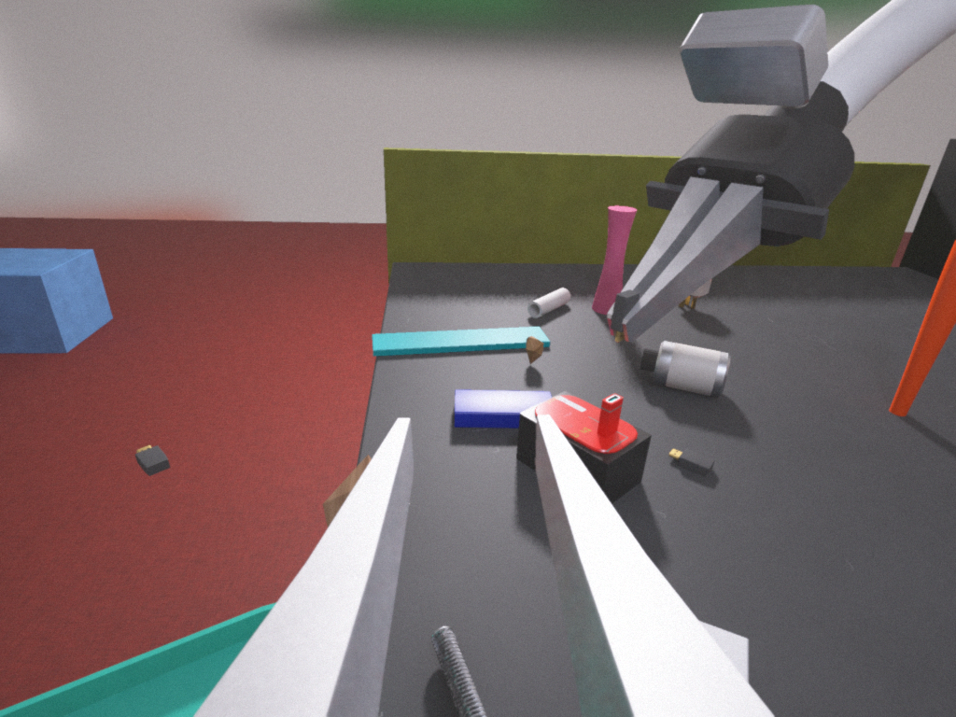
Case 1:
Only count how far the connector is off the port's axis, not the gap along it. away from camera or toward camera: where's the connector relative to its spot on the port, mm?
toward camera, 2 mm

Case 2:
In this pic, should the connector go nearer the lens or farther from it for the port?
Farther

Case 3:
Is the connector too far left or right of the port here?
left

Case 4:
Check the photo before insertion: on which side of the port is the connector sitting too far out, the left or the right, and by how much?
The left, 1 mm
